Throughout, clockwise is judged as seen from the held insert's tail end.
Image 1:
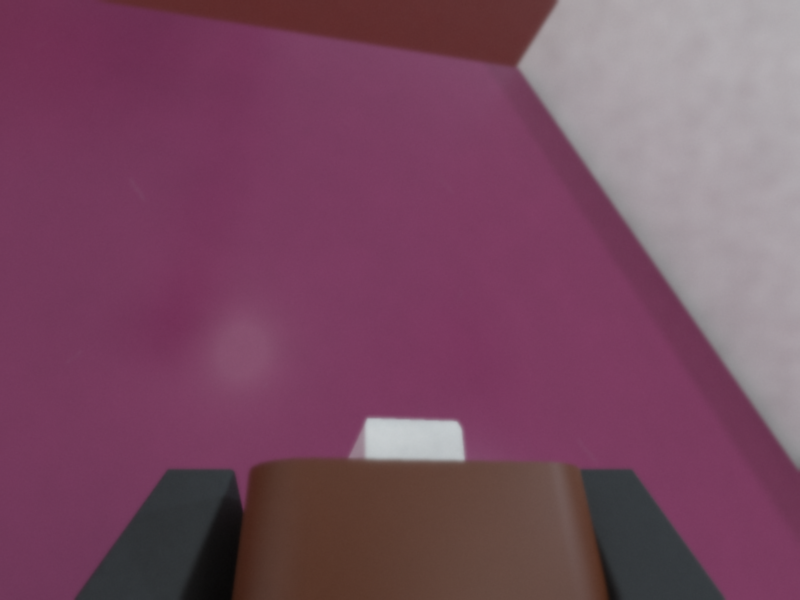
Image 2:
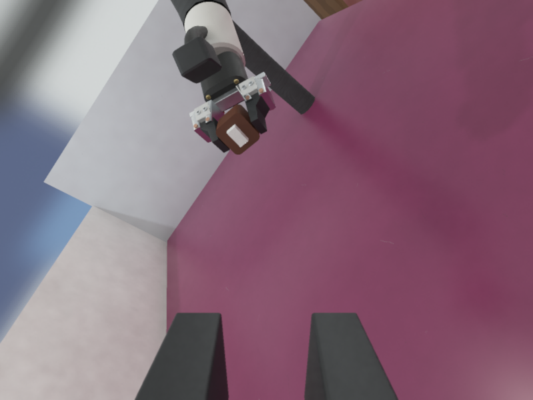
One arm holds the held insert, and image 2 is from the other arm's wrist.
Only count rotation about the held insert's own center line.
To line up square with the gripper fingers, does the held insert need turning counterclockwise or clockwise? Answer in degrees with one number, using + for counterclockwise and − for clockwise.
12
